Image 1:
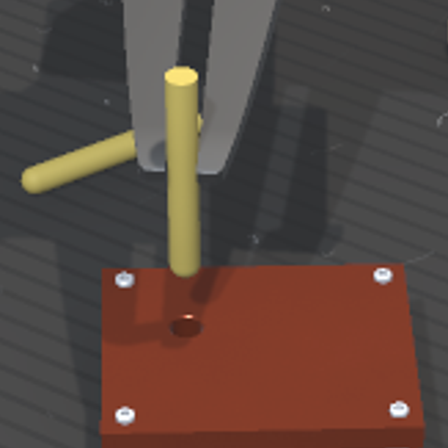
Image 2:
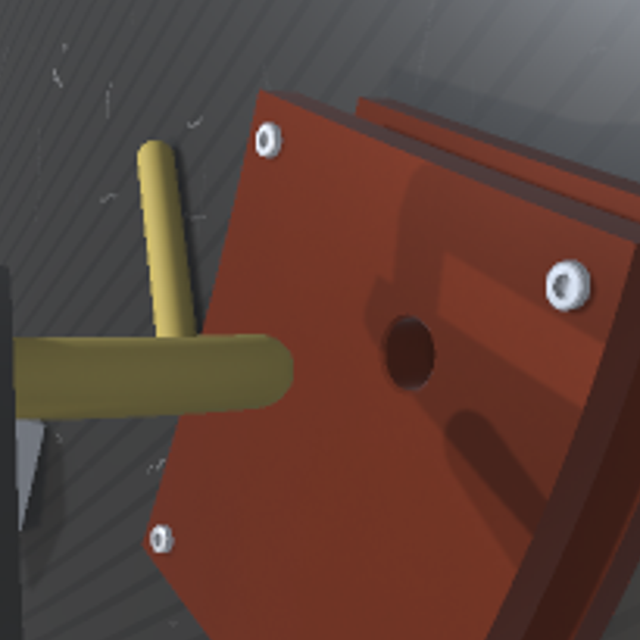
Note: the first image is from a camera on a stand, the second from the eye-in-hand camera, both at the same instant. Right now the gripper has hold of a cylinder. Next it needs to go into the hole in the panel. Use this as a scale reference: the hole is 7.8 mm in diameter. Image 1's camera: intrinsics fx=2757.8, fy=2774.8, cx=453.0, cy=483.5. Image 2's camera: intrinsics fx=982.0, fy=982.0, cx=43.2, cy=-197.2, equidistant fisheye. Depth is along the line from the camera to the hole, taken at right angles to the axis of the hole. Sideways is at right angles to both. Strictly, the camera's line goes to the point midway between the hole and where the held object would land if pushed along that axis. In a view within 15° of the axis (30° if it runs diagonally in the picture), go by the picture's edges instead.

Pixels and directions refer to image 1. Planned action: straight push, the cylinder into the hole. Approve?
Yes. It's lined up and straight, so guide it straight in.
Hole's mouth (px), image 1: (186, 326)
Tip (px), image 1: (185, 274)
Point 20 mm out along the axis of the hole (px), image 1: (185, 258)
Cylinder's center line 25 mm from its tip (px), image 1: (183, 186)
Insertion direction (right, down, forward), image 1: [-0.05, 0.75, 0.66]
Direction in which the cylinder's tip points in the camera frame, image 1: [-0.05, 0.75, 0.66]
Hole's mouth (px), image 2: (406, 354)
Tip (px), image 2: (286, 368)
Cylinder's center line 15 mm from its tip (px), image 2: (143, 377)
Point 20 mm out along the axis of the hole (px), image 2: (242, 371)
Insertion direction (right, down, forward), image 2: [0.93, 0.21, 0.30]
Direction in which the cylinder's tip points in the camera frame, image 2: [0.93, 0.21, 0.30]
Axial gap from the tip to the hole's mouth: 15 mm
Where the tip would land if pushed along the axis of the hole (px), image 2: (407, 355)
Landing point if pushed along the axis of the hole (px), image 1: (186, 325)
